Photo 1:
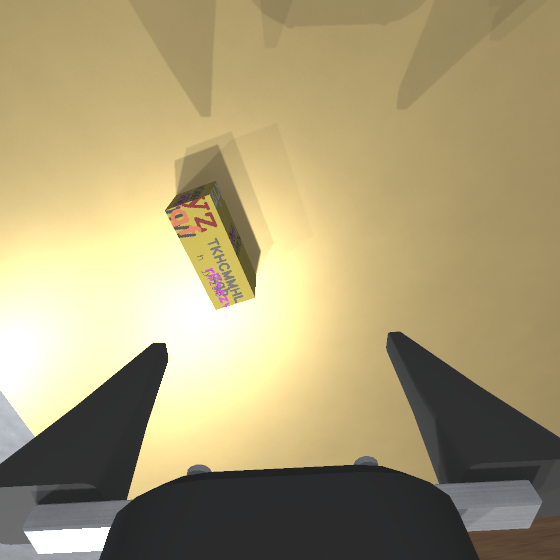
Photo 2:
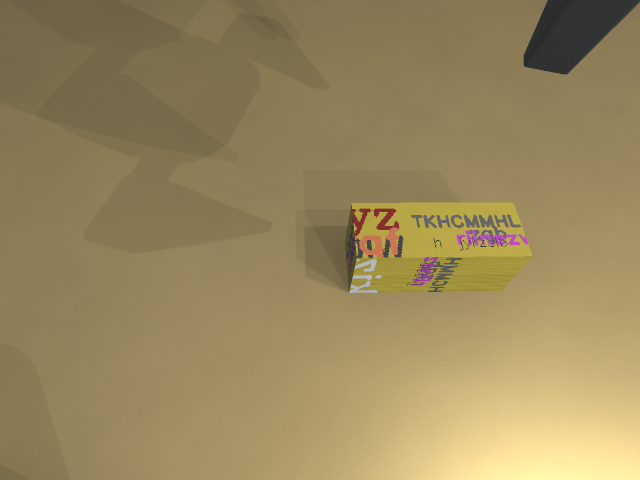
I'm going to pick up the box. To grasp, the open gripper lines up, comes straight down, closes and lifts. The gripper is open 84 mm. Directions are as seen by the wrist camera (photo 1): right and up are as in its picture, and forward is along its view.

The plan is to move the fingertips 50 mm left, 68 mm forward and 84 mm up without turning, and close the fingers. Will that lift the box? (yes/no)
no
